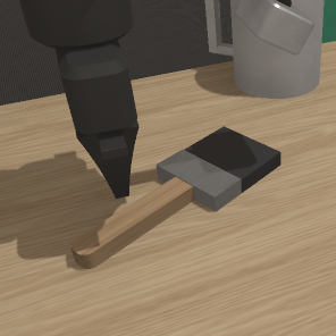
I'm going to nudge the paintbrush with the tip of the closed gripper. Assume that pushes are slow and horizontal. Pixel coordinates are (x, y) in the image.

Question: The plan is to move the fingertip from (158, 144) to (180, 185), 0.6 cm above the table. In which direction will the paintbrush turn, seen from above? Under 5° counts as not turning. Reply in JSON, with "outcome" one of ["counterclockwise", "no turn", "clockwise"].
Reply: {"outcome": "counterclockwise"}

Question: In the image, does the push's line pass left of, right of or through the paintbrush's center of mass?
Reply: Left of it

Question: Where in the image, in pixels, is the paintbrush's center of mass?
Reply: (194, 181)

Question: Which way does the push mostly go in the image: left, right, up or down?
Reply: down
